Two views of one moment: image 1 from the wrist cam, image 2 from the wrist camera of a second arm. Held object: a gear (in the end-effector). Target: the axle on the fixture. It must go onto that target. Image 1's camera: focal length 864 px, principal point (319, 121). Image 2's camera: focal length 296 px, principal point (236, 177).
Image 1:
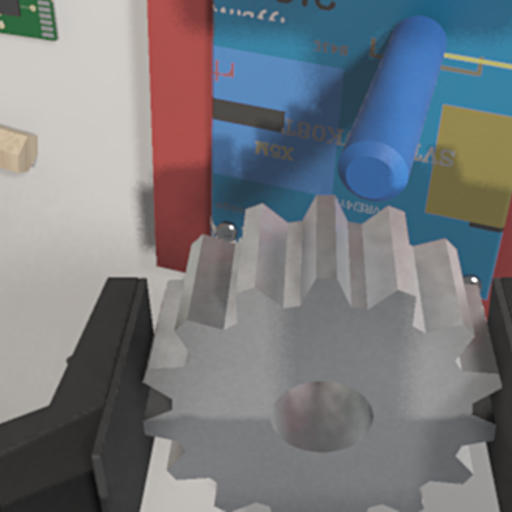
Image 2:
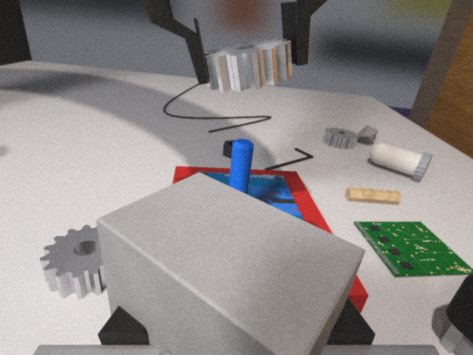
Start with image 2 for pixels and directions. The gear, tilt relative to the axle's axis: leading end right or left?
Right
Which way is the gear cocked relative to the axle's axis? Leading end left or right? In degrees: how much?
13.7 degrees right
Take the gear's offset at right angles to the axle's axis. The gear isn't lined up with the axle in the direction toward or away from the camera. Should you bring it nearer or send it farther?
Nearer
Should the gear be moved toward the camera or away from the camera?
toward the camera
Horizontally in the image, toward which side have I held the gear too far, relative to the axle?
The left.
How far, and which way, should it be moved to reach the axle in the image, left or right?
0.6 mm right
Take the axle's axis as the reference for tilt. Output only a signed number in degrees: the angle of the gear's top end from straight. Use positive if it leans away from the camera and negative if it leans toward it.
-3.4
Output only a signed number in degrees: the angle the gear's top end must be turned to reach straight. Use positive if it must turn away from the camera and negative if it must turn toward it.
3.4
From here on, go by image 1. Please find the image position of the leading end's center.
(321, 326)
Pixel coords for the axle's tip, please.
(370, 177)
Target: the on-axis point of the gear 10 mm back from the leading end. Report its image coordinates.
(321, 379)
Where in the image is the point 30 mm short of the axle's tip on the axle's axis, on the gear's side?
(330, 288)
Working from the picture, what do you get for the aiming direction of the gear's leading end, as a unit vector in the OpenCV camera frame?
[0.00, -0.50, 0.86]
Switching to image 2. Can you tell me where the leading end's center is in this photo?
(249, 79)
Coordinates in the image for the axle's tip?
(243, 141)
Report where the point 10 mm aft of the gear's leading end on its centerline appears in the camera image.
(247, 60)
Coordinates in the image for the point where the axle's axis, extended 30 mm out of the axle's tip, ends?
(249, 90)
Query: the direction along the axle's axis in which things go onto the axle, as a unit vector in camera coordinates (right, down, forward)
[-0.09, 0.88, 0.47]
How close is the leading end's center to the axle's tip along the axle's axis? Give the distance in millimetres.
35.1 mm
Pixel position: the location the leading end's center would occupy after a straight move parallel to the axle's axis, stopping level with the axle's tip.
(242, 139)
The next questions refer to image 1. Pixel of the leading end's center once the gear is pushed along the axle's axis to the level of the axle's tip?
(369, 191)
